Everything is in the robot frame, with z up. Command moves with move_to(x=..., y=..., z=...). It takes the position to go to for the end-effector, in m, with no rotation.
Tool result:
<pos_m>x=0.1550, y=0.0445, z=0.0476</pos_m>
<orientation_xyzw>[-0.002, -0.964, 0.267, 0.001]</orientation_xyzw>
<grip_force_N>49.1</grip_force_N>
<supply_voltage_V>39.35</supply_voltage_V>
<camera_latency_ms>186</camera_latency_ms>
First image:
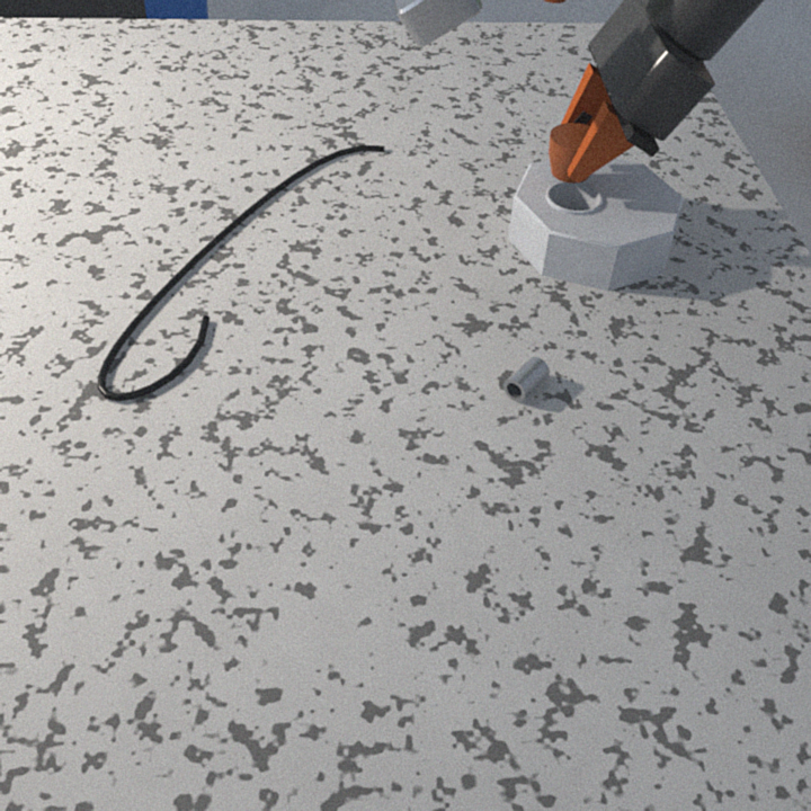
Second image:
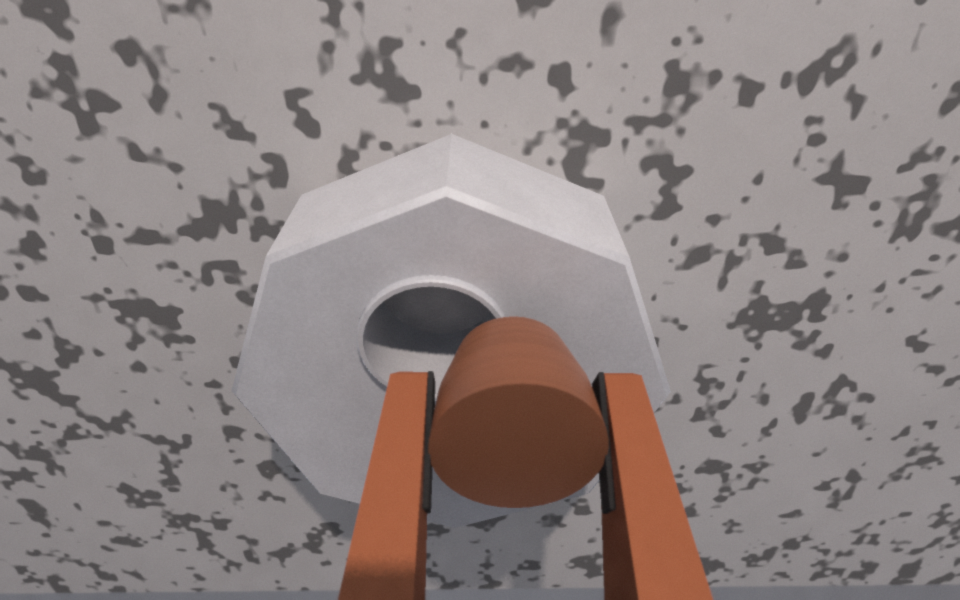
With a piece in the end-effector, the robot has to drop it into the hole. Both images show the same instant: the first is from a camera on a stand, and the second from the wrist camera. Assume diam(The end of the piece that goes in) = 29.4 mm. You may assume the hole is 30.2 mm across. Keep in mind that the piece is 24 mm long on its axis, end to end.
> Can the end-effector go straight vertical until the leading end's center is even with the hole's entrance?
move_to(x=0.1550, y=0.0445, z=0.0421)

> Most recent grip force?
49.1 N

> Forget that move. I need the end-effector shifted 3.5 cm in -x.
move_to(x=0.1200, y=0.0445, z=0.0476)
